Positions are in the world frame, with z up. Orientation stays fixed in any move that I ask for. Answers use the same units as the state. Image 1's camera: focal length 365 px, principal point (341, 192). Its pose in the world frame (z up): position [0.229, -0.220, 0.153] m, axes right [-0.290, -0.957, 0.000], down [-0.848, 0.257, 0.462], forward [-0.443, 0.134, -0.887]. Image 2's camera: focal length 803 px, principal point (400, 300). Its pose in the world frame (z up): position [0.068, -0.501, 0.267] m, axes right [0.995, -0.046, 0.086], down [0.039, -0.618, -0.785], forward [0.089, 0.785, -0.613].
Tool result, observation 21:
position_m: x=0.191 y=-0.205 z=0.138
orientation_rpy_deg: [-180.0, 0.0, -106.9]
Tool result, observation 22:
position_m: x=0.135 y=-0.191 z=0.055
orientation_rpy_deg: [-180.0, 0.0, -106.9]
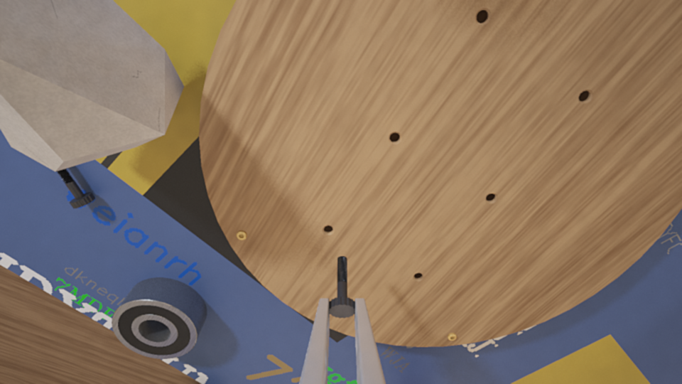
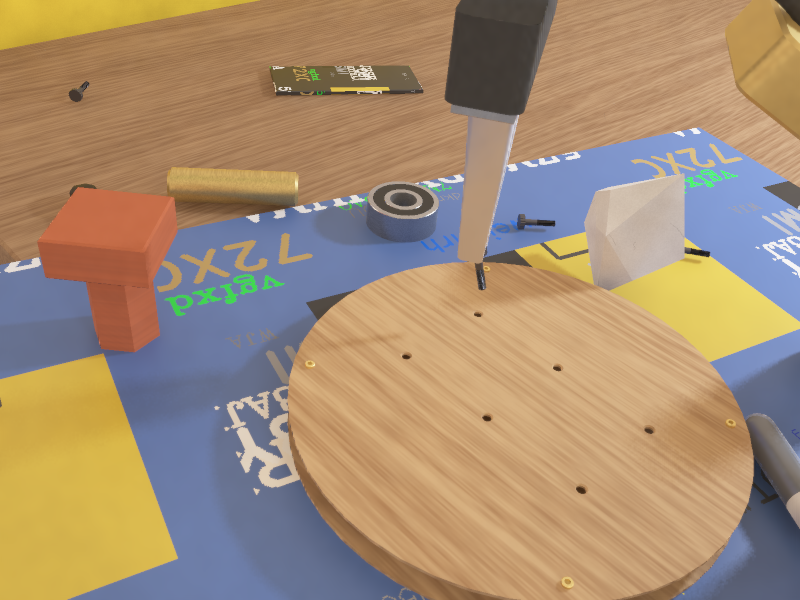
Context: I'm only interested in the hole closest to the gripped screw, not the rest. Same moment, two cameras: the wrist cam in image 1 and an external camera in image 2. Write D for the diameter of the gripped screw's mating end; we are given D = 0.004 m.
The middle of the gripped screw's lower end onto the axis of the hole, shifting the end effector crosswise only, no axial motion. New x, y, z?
x=0.137 y=-0.185 z=0.055
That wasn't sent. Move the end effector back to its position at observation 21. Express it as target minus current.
x=0.056 y=-0.014 z=0.083
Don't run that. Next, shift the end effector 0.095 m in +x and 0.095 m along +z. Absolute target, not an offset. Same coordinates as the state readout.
x=0.230 y=-0.191 z=0.150
